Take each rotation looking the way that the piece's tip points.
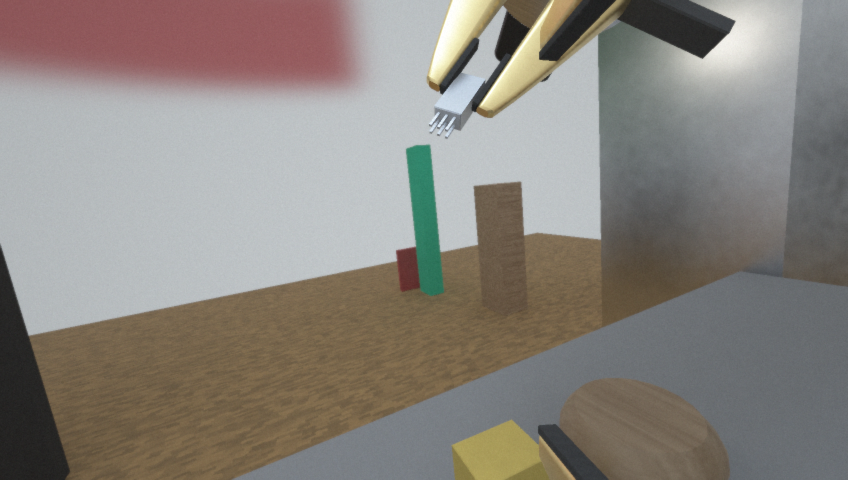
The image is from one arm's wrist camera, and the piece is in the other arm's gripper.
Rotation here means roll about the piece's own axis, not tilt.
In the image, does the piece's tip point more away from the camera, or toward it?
Toward
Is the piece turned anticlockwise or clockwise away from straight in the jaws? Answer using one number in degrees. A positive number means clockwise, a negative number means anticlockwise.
11
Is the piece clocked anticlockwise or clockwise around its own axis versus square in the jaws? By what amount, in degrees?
11° clockwise
